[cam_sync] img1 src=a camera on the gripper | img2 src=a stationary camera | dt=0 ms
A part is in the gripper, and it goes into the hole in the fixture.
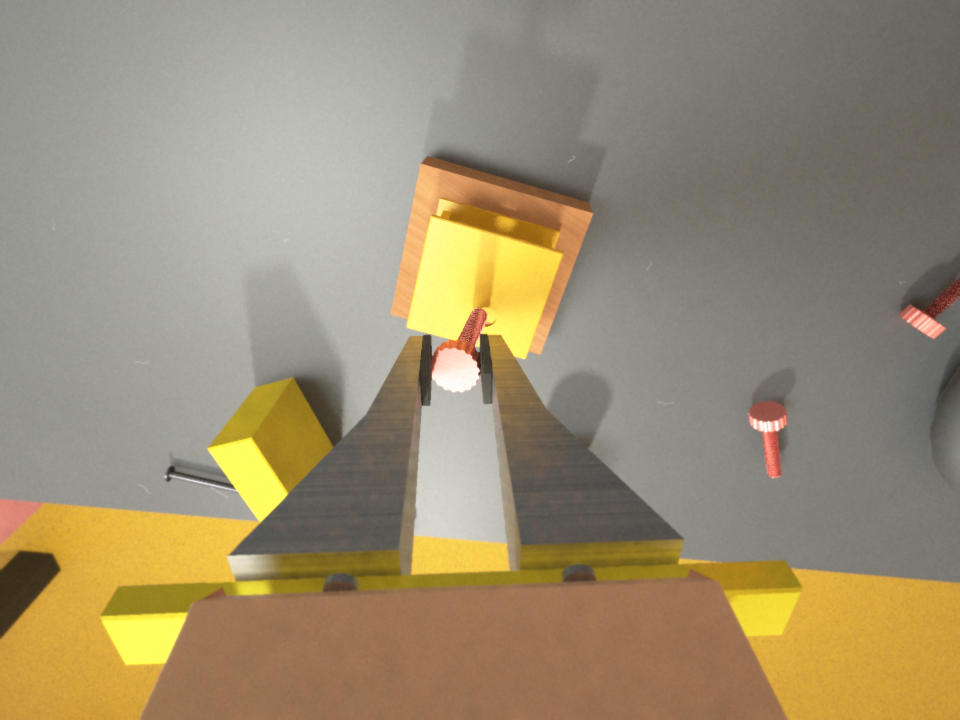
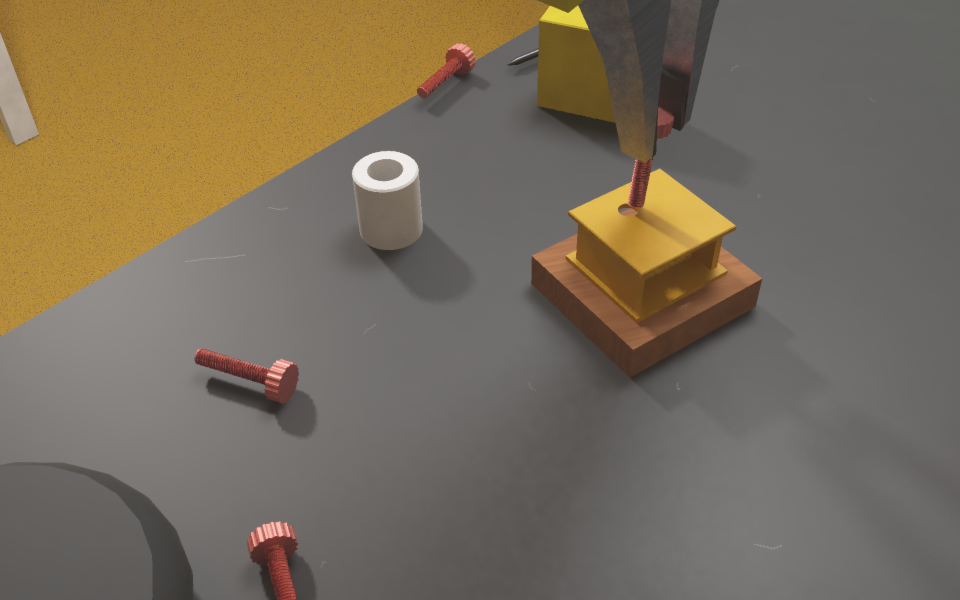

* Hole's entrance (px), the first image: (485, 317)
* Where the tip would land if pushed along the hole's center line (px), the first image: (479, 312)
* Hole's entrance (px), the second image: (628, 209)
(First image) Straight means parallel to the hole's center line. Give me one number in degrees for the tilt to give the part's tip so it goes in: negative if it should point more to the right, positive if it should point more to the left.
+7°
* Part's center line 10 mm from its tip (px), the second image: (640, 180)
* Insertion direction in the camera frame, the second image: [0.02, 0.71, 0.70]
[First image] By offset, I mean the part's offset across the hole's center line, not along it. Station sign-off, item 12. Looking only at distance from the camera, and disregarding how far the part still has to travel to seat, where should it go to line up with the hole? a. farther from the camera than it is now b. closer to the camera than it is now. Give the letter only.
a
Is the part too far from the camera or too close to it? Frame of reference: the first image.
Too close to the camera, by 1.3 mm.
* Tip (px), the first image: (479, 315)
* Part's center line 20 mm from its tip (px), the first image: (466, 343)
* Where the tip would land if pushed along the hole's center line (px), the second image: (635, 208)
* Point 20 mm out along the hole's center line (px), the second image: (632, 164)
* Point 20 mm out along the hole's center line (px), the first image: (482, 345)
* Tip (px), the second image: (635, 204)
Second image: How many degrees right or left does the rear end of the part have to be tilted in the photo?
4° left.
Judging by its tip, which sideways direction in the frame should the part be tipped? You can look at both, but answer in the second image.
Right
